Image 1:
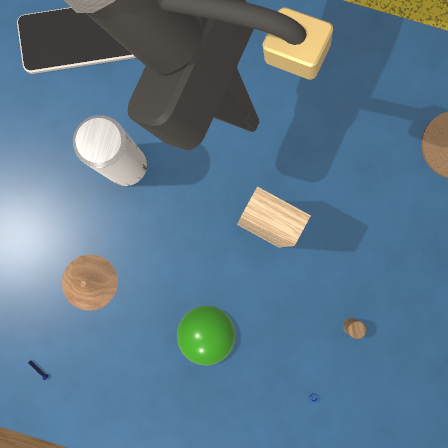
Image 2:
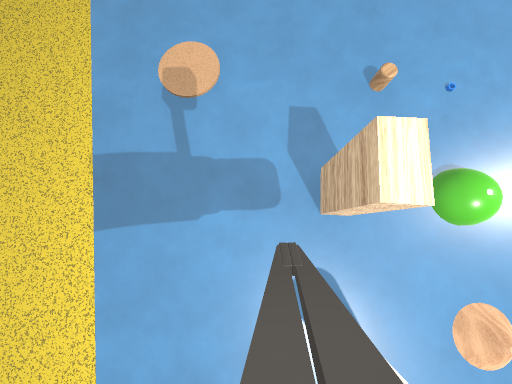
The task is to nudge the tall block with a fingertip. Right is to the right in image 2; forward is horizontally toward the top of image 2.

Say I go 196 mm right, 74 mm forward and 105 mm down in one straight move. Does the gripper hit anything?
Yes
